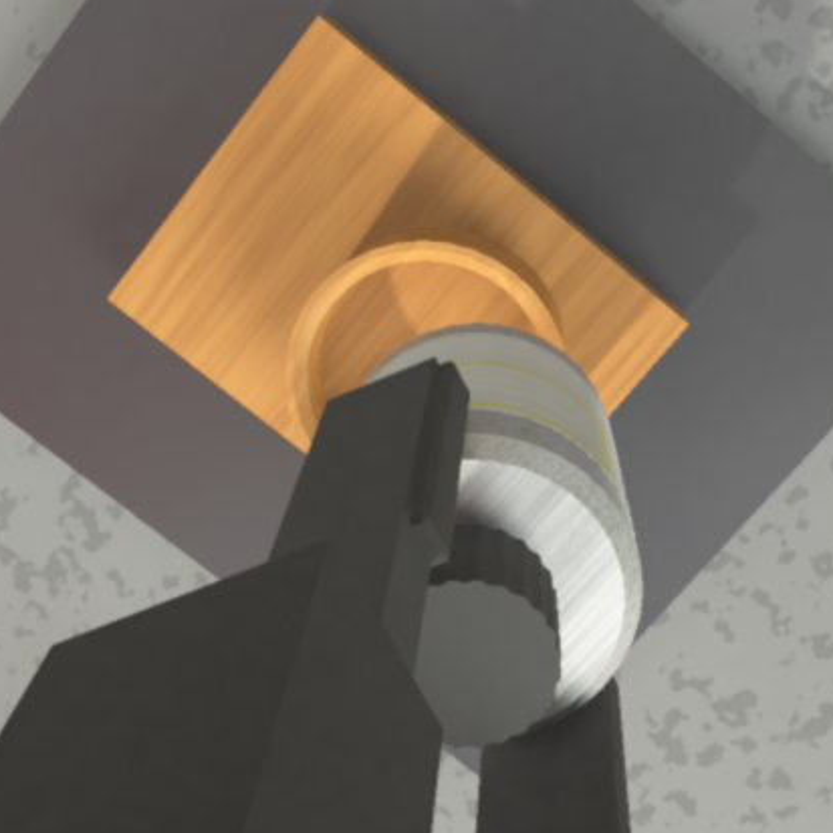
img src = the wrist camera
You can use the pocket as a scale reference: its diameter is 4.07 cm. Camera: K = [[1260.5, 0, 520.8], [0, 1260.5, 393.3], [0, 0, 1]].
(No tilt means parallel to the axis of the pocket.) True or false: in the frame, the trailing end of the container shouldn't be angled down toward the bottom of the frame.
True
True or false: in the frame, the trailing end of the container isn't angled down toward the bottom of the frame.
False
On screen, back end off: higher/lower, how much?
Lower, 5°
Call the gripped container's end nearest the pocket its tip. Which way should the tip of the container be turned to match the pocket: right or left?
Right
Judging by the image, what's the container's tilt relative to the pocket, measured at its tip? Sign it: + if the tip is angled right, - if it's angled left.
-3°
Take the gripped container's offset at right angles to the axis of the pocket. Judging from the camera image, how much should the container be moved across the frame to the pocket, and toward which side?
11.9 mm toward the left
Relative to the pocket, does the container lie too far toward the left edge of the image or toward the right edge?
It lies too far toward the right edge.
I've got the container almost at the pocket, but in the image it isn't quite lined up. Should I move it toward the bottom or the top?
bottom
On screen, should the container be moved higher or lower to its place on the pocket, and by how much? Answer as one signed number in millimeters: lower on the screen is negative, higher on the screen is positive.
-1.3 mm
